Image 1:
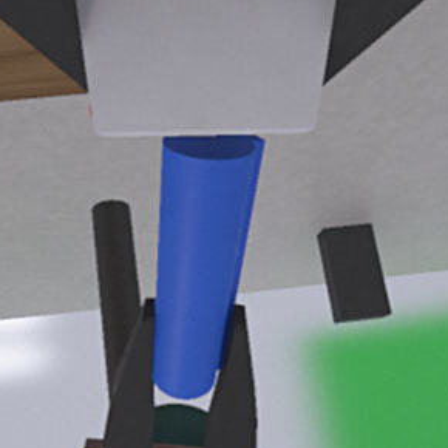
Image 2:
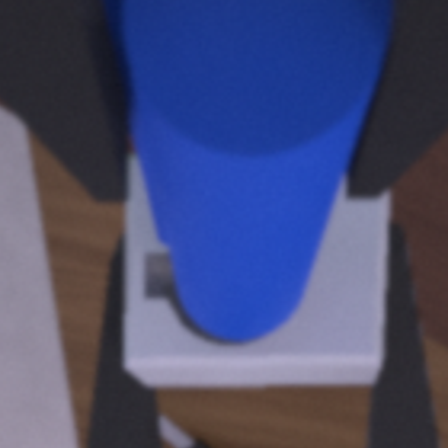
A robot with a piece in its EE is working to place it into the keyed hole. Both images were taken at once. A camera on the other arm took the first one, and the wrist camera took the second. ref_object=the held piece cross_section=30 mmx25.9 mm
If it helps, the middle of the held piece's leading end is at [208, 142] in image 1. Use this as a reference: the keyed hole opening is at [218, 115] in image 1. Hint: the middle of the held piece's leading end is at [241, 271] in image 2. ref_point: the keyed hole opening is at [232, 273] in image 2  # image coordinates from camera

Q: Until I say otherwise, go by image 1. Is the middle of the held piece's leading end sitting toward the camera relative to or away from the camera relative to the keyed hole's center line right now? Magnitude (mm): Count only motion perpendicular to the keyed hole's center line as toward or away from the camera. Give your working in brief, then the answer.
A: Image 1: tip at [208, 142], keyed hole at [218, 115]
Image 2: tip at [241, 271], keyed hole at [232, 273]
Let g be the gap along the axis, d the offset away from image 1's camera, and s the offset to the right in image 1
s ≈ -2.4 mm
In image 1 it looks 6.9 mm out along the axis: 0.96 g - 0.27 d = 6.9
In image 2 it looks -0.3 mm out along the axis: 0.26 g + 0.91 d + 0.32 s = -0.3
Solving: g = 6.8 mm, d = -1.4 mm
Answer: Toward, 1.4 mm
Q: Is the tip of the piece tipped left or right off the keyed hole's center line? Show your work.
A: Tip at [208, 142]
50 mm back along its center line: [193, 288]
If it were straight, that would be at [206, 288]
The difference has a component of 13.2 px left
At about 2.88 px/mm, that's 13.2 / 2.88 = 4.6 mm
Its tail end leans asin(4.6 / 50) = 5° that way, so its tip points right
Answer: Right
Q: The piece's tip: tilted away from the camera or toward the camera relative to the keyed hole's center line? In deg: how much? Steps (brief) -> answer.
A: Tip at [208, 142]
50 mm back along its center line: [193, 288]
If it were straight, that would be at [206, 288]
The difference has a component of 0.1 px away from the camera
At about 1.68 px/mm, that's 0.1 / 1.68 = 0.1 mm
Its tail end leans asin(0.1 / 50) = 0° that way
Answer: 0°
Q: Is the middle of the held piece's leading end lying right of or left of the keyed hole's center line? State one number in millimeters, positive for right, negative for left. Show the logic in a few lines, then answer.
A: Tip at [208, 142], keyed hole at [218, 115]
Gap along the axis ≈ 6.8 mm
Pushed straight in, it lands at [209, 117]
Its miss has a component of 9.0 px left
Scale that way ≈ 3.72 px/mm
Offset = 9.0 / 3.72 = 2.4 mm
Answer: -2.4
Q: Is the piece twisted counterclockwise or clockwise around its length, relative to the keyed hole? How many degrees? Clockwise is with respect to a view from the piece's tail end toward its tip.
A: Clockwise, 31°
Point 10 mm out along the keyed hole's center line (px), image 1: [217, 152]
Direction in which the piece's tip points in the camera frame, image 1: [0.05, -0.77, -0.64]
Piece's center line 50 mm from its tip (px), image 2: [246, 179]
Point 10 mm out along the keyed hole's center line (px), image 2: [228, 260]
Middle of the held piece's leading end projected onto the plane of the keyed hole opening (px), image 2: [244, 280]
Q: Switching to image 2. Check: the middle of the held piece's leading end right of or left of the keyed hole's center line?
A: Right
